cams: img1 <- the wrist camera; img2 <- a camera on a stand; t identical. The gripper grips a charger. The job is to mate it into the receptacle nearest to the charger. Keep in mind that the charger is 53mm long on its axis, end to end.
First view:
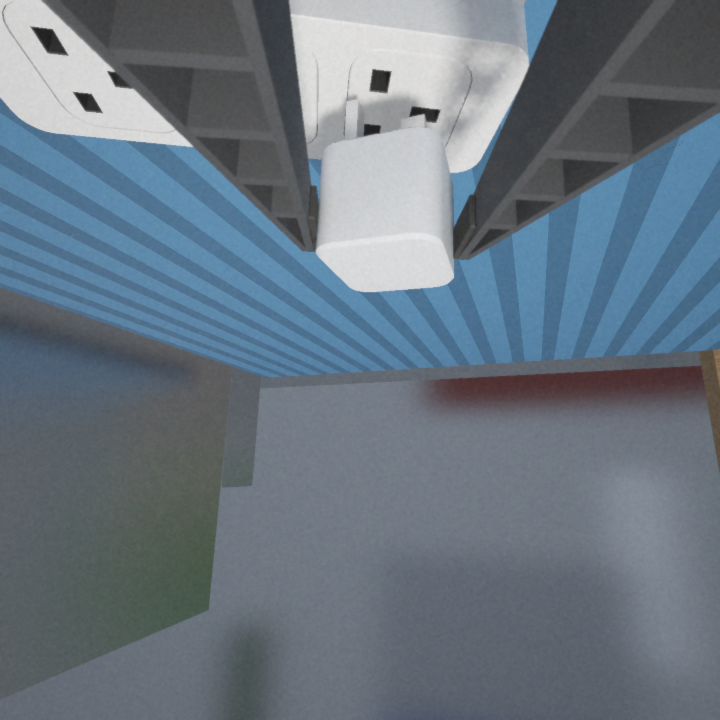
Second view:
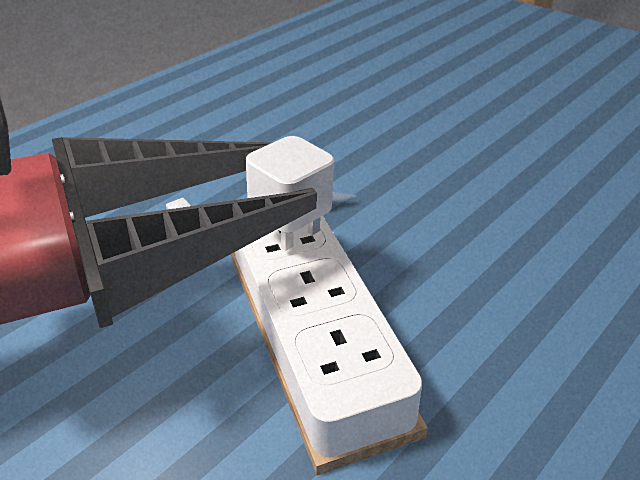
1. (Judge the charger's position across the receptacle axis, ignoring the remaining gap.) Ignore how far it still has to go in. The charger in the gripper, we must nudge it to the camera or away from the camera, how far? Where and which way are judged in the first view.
To the camera, 1 mm.
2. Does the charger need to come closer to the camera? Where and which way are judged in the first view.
Yes.
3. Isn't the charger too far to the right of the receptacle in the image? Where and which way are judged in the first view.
No
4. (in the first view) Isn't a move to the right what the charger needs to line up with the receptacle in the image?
Yes
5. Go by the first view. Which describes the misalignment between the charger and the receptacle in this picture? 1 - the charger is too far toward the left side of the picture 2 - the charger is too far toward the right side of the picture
1
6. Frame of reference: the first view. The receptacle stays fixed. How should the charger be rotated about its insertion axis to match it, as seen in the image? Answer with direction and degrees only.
clockwise 25.0 degrees
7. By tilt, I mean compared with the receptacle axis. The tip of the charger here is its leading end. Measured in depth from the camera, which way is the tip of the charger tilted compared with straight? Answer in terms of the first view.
Toward the camera
